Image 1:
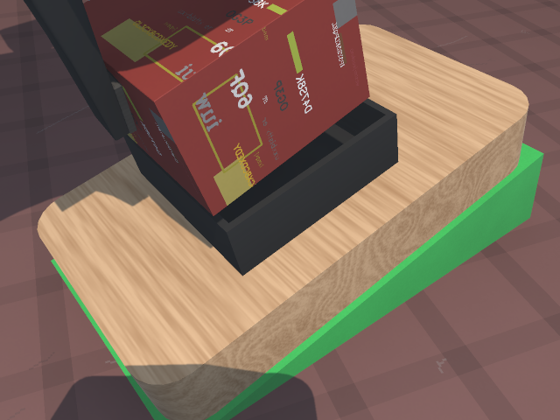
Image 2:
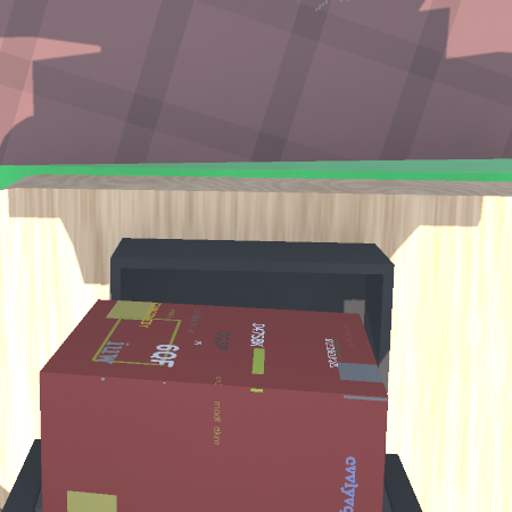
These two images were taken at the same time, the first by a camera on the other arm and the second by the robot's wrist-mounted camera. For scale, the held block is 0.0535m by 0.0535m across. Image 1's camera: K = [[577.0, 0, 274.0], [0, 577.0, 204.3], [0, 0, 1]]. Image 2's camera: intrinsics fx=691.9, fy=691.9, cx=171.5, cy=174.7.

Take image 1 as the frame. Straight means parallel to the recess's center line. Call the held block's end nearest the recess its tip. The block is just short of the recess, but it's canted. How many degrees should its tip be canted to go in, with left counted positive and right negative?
+4°
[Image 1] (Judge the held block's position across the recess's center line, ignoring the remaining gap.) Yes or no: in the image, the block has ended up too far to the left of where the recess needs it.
Yes
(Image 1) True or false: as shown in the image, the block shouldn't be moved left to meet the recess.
True
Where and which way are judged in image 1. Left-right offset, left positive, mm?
3.4 mm
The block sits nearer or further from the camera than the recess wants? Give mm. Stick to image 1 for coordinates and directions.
Nearer, 5.4 mm.
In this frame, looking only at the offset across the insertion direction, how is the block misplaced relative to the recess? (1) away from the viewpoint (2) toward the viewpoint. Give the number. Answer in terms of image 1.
2
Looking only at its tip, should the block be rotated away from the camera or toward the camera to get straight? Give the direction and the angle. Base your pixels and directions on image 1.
Toward the camera, 2°
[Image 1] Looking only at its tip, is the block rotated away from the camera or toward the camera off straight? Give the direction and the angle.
Away from the camera, 2°
